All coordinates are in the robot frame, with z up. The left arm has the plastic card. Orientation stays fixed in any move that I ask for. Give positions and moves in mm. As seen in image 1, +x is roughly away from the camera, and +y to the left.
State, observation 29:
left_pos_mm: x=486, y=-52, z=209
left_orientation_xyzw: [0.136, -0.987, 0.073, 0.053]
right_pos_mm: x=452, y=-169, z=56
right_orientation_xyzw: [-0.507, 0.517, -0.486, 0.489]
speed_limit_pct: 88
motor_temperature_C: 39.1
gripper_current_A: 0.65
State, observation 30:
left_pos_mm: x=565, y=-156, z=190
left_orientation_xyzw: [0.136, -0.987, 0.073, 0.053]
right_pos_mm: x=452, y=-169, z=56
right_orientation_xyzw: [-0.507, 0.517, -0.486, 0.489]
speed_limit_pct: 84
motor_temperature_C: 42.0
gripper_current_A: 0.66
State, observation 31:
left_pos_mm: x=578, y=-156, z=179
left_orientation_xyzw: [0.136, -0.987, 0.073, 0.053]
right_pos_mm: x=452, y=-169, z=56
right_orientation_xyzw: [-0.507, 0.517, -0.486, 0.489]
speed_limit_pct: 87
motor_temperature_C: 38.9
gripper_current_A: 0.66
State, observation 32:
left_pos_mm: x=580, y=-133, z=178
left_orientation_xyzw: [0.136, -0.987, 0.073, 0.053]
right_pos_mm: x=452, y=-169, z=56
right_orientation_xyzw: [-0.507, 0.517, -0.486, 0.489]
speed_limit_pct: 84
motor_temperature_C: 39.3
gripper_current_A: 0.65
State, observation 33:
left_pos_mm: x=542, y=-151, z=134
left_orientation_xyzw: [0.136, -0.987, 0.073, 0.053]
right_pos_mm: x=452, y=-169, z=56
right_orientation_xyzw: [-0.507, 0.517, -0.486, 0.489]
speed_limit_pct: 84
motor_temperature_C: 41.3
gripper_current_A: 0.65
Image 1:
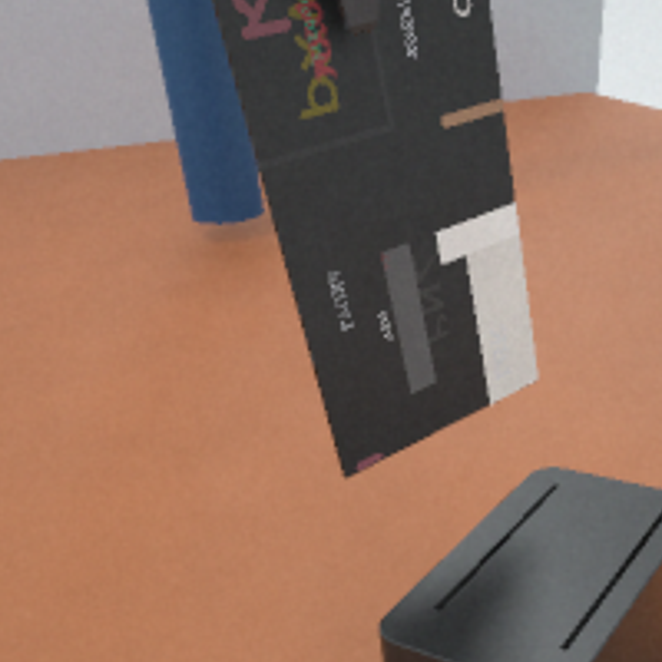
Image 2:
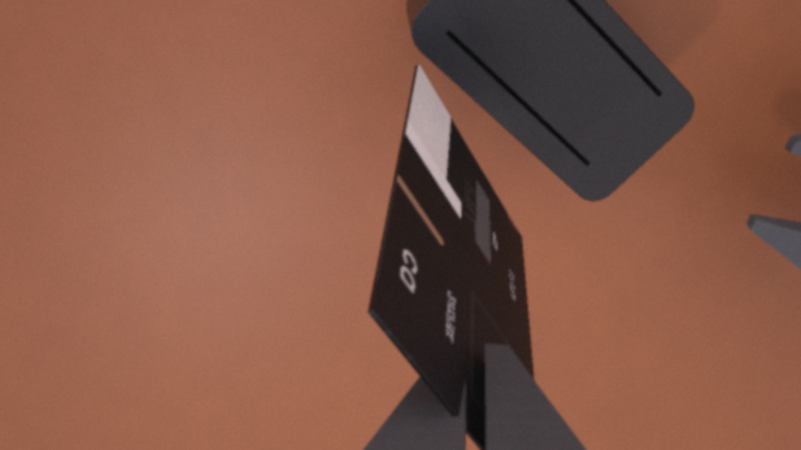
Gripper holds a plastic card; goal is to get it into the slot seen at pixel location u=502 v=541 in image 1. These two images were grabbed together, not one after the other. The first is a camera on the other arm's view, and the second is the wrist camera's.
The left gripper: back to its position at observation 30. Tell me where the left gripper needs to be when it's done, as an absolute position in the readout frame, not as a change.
x=565, y=-156, z=190
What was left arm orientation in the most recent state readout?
[0.136, -0.987, 0.073, 0.053]
